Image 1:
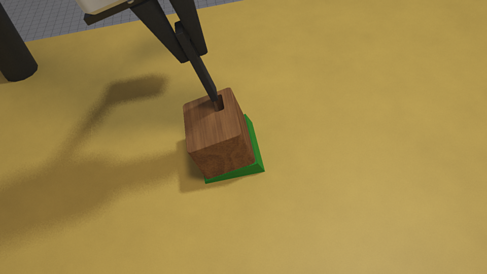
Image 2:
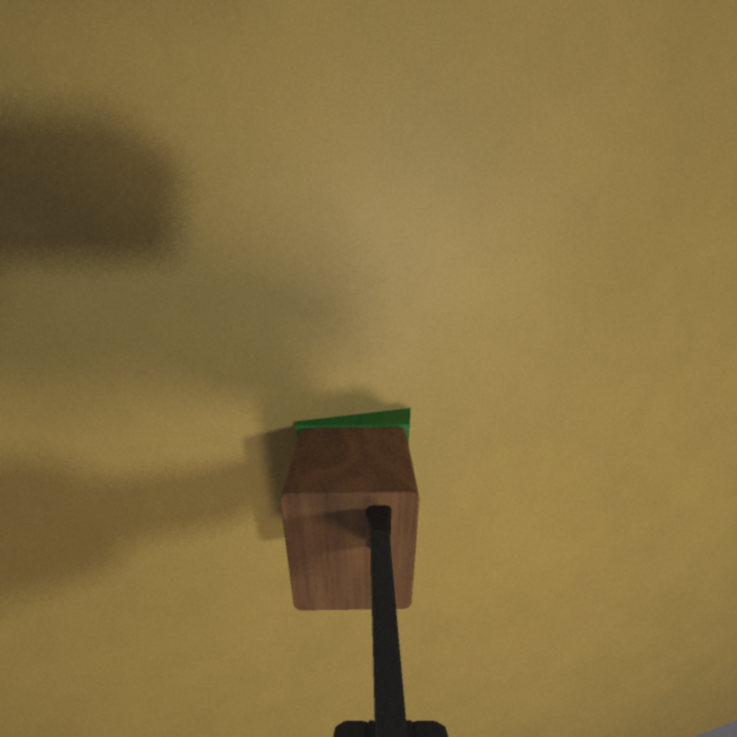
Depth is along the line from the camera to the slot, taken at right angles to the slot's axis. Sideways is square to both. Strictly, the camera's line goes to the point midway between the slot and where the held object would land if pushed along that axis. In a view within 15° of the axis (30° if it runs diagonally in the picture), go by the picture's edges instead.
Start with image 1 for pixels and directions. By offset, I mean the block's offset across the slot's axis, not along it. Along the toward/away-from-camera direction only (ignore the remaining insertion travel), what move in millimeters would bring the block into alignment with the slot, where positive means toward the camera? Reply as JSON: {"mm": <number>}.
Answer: {"mm": 0.9}
